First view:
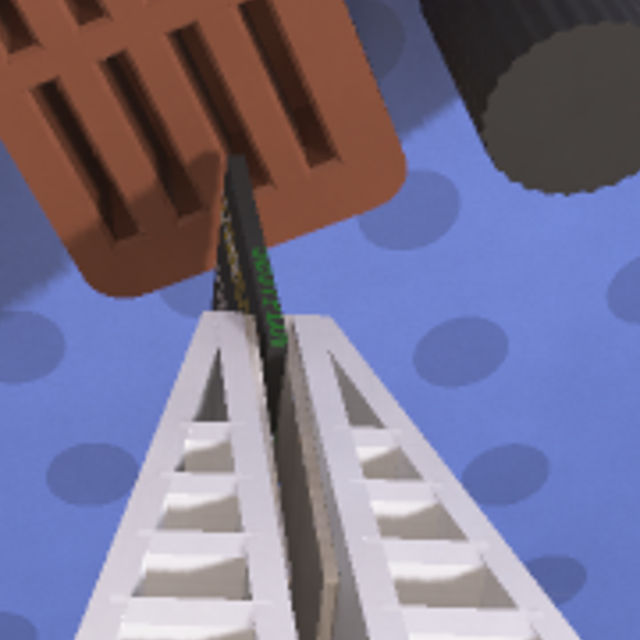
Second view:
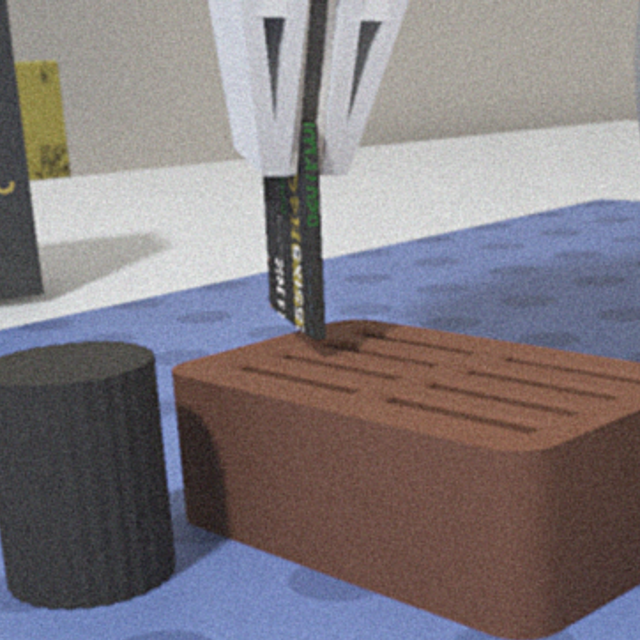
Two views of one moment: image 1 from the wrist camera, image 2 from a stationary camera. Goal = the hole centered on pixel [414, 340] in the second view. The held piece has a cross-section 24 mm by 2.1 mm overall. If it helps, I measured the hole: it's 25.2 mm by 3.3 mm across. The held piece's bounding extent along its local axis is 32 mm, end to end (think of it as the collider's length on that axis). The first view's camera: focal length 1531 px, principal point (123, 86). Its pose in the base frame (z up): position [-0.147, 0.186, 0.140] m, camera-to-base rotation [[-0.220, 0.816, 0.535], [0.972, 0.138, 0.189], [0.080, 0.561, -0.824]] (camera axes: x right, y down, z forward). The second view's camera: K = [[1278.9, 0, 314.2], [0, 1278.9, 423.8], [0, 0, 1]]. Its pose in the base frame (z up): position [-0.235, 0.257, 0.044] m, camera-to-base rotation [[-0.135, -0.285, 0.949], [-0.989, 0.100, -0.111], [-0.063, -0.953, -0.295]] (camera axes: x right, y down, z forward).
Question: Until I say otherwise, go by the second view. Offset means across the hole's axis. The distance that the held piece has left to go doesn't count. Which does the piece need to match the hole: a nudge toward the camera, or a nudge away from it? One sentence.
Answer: It needs a nudge toward the camera.

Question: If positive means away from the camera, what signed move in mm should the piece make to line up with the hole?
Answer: -2.2 mm

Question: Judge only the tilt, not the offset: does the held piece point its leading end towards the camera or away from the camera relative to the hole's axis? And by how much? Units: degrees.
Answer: away, 2°

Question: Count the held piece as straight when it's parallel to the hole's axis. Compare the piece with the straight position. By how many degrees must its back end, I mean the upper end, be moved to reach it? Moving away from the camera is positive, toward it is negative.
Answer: +2°

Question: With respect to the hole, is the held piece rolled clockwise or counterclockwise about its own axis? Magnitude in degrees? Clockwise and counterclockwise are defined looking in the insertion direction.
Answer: clockwise, 26°

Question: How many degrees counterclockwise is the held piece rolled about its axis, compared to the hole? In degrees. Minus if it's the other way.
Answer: -26

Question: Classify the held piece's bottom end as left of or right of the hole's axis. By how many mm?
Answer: left, 18.5 mm

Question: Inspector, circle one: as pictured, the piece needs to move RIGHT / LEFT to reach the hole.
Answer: Right

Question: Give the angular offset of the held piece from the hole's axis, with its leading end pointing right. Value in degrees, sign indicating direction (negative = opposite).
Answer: -1

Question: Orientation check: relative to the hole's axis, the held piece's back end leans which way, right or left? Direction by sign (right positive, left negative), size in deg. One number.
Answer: +1
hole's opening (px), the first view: (87, 167)
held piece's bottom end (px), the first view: (226, 237)
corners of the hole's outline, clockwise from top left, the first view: (29, 92), (55, 82), (141, 236), (116, 246)
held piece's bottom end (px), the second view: (296, 322)
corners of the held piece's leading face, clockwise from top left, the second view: (269, 307), (281, 306), (326, 339), (313, 341)
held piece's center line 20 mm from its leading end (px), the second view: (290, 196)
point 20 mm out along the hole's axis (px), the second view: (409, 213)
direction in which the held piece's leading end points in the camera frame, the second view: [0.04, 0.95, 0.32]
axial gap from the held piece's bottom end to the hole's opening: 3.5 mm
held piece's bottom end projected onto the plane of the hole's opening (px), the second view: (298, 344)
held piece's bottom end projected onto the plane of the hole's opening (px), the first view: (223, 219)
